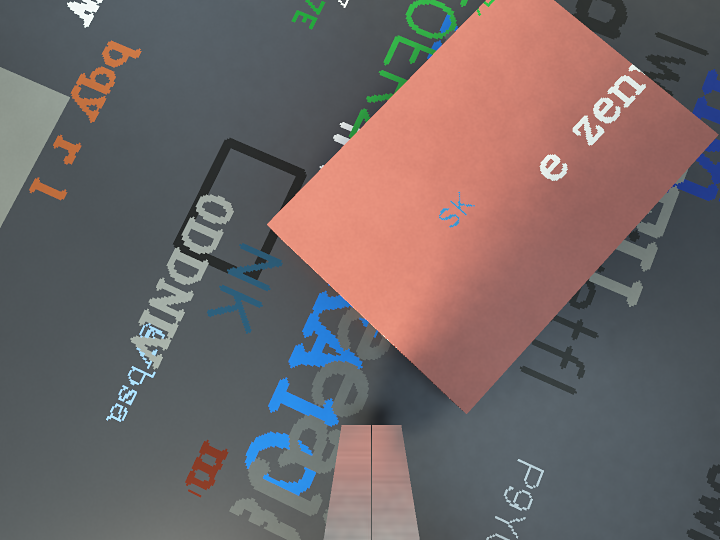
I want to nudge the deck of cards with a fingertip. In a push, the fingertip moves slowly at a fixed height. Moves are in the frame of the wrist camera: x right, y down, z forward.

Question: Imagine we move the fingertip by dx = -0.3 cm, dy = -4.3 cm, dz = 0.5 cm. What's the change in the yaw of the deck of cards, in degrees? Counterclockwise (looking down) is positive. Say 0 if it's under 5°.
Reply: -17
